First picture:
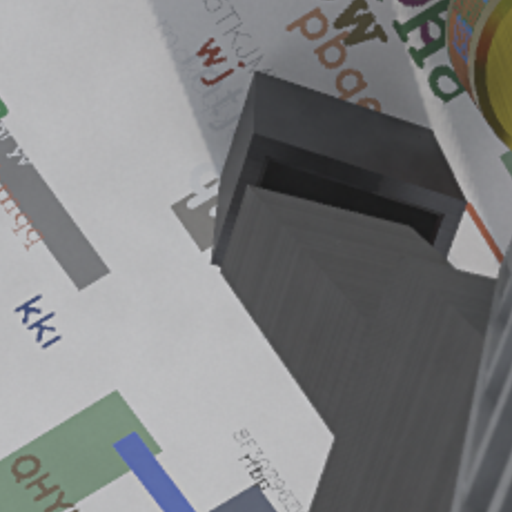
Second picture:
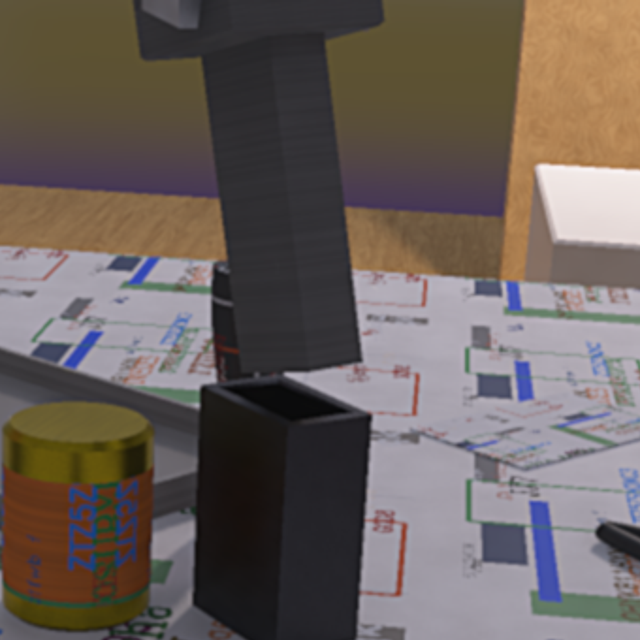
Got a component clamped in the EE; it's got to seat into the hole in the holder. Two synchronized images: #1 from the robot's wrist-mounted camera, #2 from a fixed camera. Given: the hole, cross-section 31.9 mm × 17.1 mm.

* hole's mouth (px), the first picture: (339, 233)
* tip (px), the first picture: (316, 248)
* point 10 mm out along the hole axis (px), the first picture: (342, 249)
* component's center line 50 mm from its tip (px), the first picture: (414, 358)
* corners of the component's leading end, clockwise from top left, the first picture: (247, 184), (409, 226), (381, 308), (219, 272)
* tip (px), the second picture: (301, 367)
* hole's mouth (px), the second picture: (284, 399)
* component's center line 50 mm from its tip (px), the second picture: (275, 163)
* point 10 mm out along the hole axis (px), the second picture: (286, 360)
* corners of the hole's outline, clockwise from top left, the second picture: (221, 387), (277, 379), (349, 412), (292, 420)
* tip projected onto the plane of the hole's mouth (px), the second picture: (299, 402)
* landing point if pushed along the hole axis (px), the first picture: (314, 234)
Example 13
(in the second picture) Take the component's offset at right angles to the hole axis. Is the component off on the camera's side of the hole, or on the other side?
the camera's side
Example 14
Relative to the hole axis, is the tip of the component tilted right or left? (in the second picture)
right
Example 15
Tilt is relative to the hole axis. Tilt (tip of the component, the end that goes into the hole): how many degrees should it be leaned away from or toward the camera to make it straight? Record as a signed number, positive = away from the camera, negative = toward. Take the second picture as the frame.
11°
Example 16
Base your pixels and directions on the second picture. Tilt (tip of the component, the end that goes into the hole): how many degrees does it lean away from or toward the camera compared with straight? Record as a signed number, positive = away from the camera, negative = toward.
-11°
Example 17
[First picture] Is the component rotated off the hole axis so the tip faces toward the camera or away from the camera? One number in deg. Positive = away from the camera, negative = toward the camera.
-4
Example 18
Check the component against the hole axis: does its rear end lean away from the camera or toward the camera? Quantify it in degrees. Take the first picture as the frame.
away, 4 degrees
